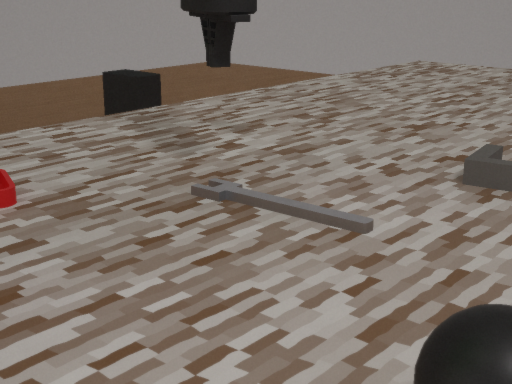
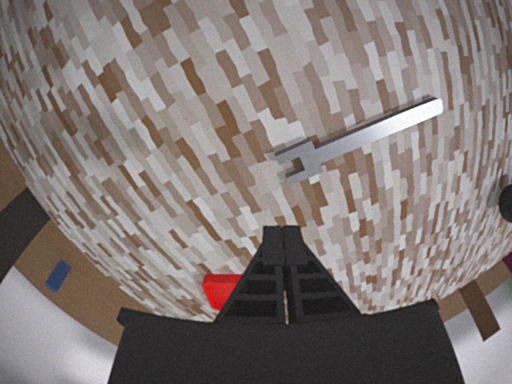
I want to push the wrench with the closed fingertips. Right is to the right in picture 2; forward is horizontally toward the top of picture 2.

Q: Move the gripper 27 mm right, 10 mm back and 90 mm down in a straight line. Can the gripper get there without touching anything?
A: Yes
